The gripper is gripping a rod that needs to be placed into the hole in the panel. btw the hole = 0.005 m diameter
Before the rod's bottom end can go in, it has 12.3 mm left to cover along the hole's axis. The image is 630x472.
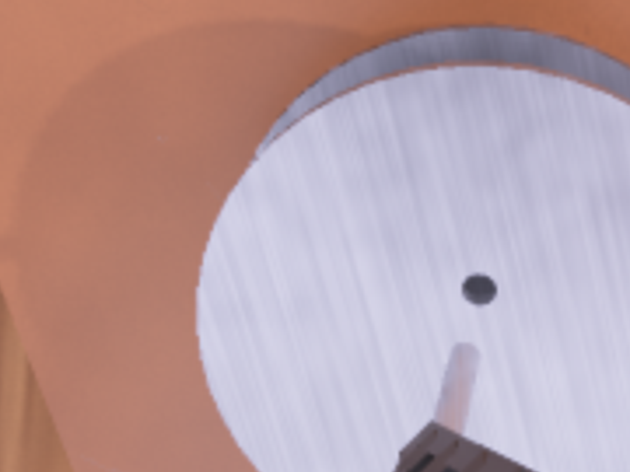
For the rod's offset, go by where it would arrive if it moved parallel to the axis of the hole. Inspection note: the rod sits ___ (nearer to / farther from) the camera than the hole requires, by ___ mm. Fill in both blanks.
Farther from, 3.1 mm
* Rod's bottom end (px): (465, 354)
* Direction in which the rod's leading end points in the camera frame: [0.19, -0.42, 0.89]
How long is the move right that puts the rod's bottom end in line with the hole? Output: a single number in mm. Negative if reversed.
1.2
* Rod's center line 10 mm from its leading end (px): (453, 404)
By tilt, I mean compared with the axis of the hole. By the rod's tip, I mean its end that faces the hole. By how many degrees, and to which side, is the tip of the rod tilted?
5° to the right
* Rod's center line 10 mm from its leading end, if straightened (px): (462, 398)
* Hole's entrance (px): (479, 289)
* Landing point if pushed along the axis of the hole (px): (469, 308)
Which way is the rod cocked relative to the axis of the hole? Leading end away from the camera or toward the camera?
Toward
